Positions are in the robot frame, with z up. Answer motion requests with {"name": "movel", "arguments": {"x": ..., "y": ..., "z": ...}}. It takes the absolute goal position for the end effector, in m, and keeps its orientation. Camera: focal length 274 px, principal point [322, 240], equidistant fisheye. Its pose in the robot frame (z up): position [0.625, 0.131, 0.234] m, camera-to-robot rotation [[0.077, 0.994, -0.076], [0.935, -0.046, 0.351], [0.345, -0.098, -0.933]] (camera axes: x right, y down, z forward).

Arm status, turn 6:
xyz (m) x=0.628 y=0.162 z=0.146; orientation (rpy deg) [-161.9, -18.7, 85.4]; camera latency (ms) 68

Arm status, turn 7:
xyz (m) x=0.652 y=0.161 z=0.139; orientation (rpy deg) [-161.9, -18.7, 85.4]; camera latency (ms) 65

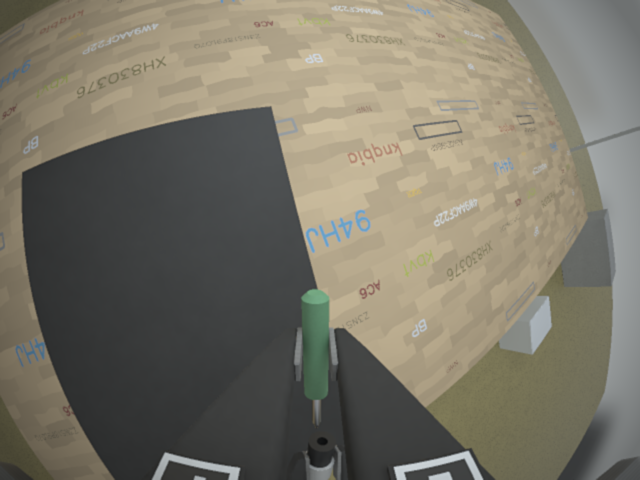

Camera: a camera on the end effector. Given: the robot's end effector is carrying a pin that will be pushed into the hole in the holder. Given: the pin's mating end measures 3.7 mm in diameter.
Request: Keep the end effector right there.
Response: {"name": "movel", "arguments": {"x": 0.652, "y": 0.161, "z": 0.139}}
